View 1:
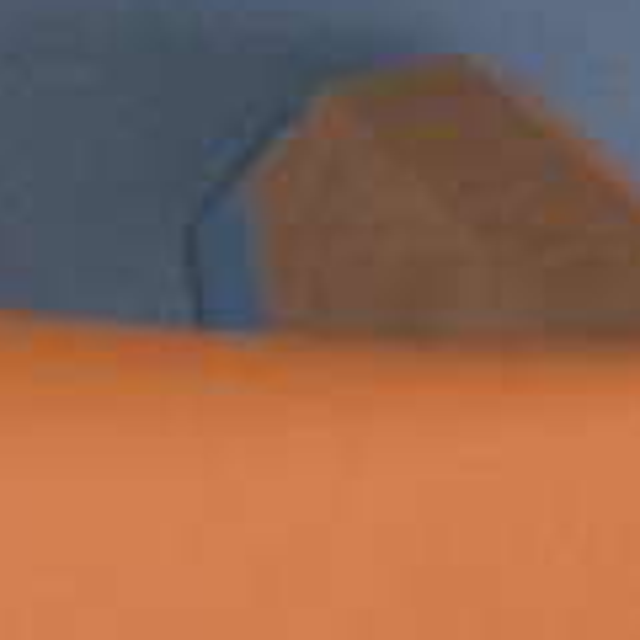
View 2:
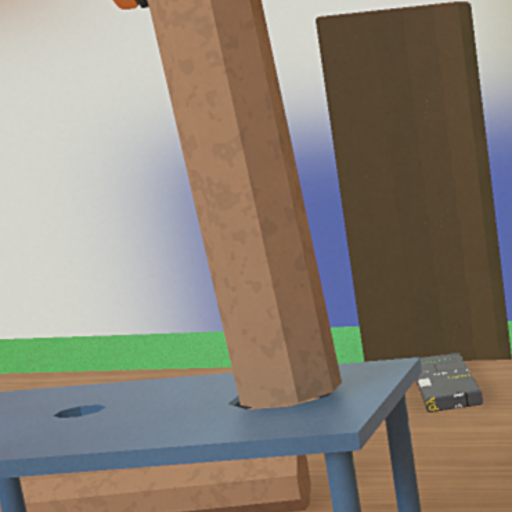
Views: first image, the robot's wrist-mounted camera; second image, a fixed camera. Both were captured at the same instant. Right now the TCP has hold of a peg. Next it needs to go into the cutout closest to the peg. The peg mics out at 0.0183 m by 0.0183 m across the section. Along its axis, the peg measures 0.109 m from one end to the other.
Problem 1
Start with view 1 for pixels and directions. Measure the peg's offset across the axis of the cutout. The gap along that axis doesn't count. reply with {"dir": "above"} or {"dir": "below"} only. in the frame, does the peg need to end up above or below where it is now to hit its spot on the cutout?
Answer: {"dir": "below"}
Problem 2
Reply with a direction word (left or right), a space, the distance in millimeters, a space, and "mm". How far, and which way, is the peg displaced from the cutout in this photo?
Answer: right 2.3 mm
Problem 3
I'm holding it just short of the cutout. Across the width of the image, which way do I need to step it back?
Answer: To the left.
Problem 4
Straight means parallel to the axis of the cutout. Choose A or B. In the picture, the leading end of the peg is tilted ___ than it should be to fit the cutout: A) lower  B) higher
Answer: B
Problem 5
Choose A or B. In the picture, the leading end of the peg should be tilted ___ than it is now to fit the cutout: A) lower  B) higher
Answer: A
